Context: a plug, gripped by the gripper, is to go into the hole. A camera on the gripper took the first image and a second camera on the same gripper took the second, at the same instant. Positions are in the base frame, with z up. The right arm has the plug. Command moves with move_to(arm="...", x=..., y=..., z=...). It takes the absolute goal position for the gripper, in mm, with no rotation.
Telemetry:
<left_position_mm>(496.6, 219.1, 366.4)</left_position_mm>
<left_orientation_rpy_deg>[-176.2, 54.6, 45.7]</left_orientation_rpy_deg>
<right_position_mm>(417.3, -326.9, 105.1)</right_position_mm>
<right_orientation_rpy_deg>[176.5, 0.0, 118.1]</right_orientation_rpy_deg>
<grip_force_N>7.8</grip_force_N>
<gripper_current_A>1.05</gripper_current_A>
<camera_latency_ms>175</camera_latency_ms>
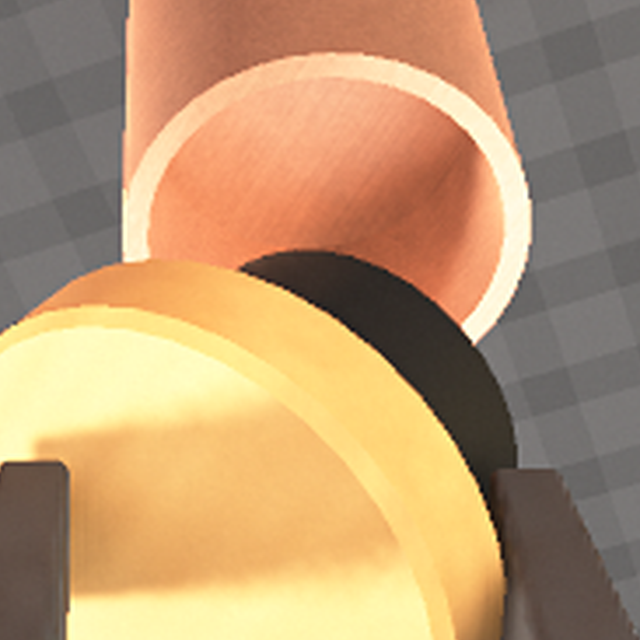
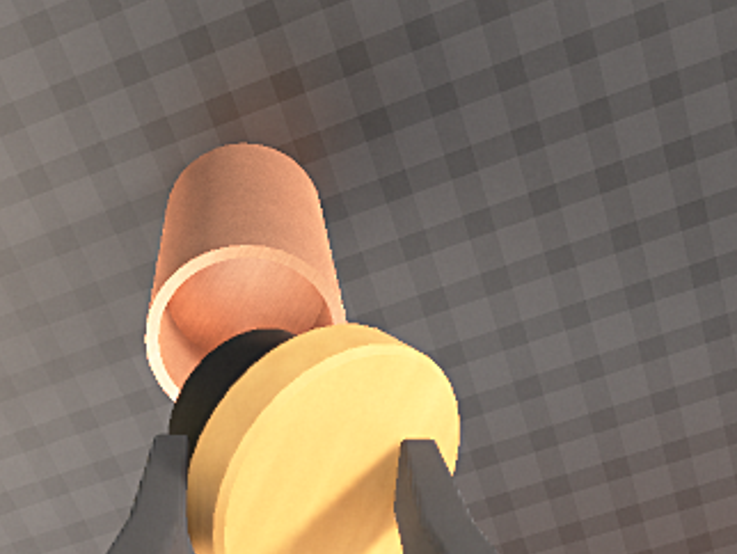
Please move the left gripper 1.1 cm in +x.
move_to(arm="left", x=507.6, y=219.1, z=366.4)
